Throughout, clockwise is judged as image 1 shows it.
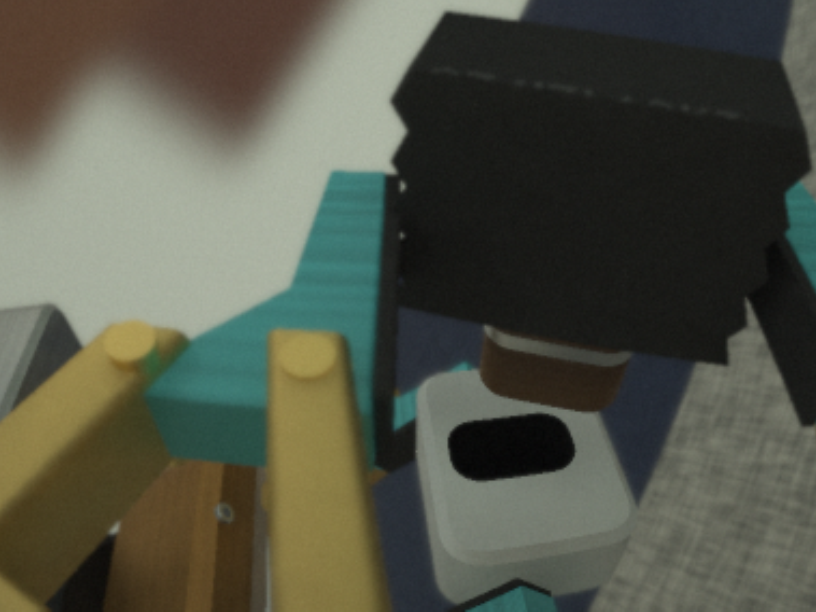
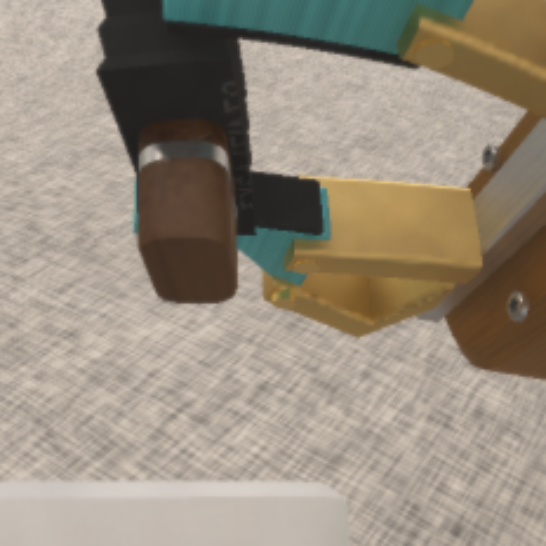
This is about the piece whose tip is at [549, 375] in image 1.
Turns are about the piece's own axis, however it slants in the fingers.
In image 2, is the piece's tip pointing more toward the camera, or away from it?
toward

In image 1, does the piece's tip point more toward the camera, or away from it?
away

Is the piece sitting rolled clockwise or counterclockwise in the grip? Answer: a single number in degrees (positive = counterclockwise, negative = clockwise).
-16

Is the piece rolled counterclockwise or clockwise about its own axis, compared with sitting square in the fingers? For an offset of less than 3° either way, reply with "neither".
clockwise
